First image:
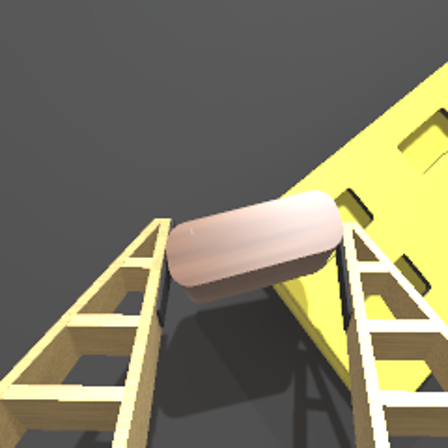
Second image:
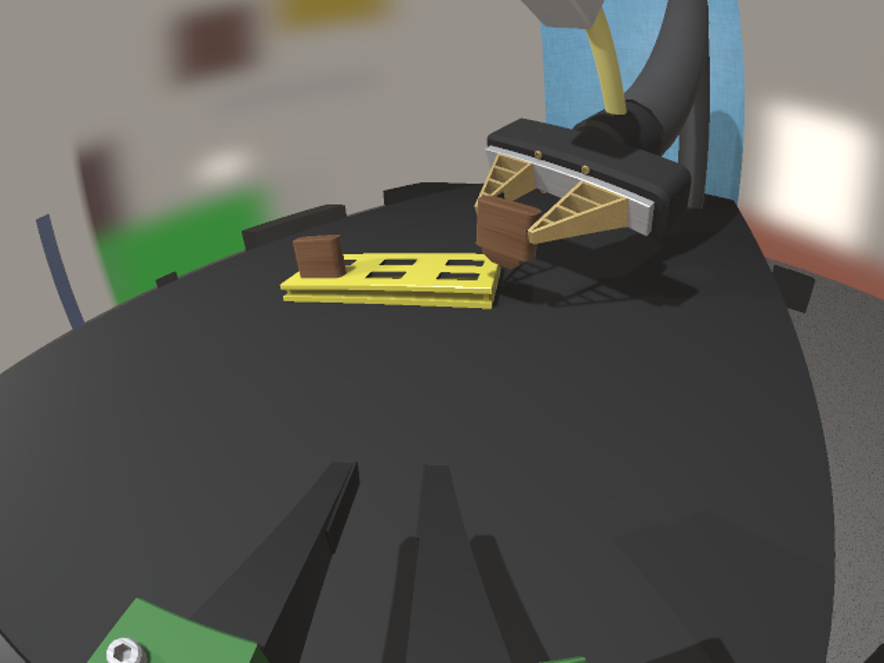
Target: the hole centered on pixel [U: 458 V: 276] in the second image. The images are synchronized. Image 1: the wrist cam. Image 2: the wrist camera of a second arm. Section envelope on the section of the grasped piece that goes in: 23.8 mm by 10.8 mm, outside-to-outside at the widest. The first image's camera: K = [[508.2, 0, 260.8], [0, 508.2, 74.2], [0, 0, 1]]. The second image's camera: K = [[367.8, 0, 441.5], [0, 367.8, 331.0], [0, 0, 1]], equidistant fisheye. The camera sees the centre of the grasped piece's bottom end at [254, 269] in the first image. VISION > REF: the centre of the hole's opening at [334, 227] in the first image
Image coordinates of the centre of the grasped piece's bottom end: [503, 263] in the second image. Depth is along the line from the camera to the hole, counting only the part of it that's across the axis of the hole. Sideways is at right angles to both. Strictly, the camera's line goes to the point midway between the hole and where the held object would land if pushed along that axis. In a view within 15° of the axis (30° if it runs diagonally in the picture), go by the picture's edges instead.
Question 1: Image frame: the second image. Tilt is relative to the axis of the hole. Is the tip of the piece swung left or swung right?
It's swung left.
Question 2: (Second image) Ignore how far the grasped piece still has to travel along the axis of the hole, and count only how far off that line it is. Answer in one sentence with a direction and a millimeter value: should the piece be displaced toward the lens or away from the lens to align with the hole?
It should be displaced 10.3 mm away from the lens.
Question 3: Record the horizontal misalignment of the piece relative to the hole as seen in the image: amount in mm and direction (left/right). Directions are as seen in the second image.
26.8 mm right
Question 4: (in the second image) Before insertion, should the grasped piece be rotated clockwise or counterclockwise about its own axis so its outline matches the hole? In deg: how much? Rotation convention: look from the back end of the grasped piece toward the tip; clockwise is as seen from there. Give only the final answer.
Counterclockwise, 25°
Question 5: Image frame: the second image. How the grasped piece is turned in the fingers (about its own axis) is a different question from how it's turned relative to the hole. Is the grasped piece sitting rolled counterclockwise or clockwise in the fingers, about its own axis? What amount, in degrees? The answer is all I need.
Counterclockwise, 15°
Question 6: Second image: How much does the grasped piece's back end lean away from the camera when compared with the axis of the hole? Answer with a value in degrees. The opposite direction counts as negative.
-11
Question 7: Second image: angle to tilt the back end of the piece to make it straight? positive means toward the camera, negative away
-11°
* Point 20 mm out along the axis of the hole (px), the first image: [358, 214]
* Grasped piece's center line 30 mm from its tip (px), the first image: [255, 242]
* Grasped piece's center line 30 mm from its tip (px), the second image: [508, 214]
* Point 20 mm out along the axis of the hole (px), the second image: [456, 244]
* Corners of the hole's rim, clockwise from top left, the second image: [440, 272], [480, 273], [477, 280], [435, 279]
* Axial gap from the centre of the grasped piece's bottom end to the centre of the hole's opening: 11.1 mm
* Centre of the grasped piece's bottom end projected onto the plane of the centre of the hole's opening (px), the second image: [503, 281]
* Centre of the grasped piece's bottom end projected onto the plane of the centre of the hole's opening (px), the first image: [247, 272]
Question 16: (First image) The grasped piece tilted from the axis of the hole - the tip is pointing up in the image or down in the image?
Down
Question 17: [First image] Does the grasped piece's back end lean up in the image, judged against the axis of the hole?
Yes
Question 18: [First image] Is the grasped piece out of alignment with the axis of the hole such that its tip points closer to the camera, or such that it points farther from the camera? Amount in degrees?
Farther, 8°
